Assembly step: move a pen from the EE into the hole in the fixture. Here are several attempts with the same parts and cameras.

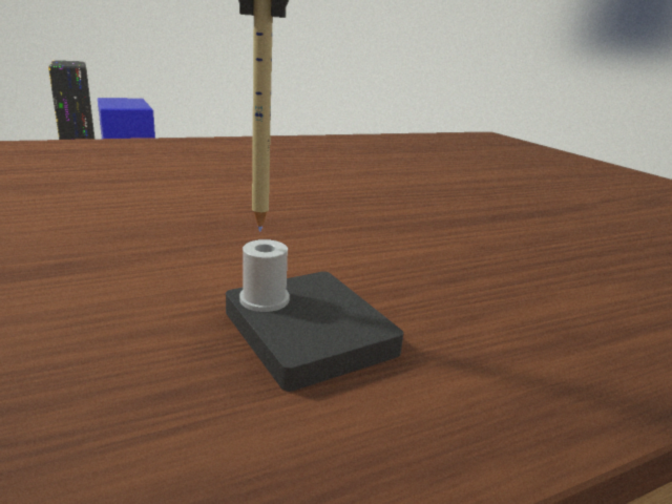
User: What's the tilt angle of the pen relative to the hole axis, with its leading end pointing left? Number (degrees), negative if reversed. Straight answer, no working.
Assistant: 0
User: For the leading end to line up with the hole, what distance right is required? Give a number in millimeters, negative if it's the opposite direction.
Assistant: 3.3
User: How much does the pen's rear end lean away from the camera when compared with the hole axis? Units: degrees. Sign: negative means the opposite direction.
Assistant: -1

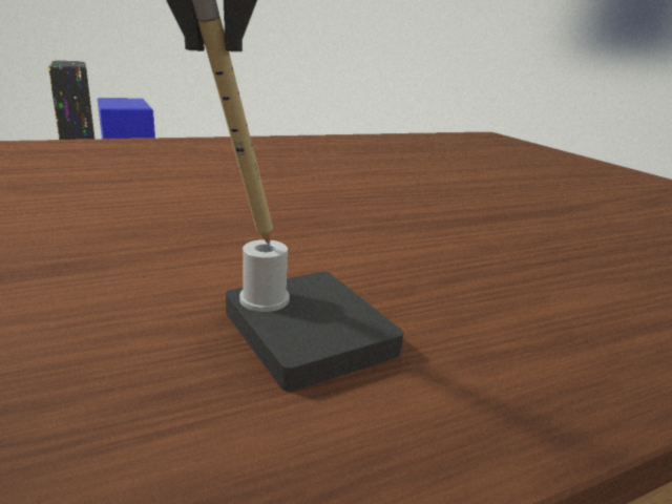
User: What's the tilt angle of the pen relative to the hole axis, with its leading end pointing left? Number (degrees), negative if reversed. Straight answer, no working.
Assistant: -12
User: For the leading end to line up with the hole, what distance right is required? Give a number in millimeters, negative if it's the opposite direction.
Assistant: -2.3
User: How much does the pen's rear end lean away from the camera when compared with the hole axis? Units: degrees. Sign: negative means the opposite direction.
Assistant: -18

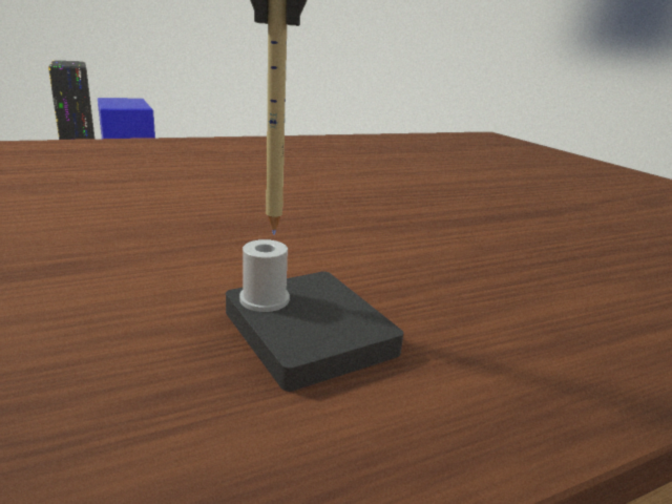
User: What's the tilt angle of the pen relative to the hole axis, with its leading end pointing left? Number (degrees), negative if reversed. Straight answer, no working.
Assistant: 0
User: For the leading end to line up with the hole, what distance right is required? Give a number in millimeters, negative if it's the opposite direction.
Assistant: -5.1
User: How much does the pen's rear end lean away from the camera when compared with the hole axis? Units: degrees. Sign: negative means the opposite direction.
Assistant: -4
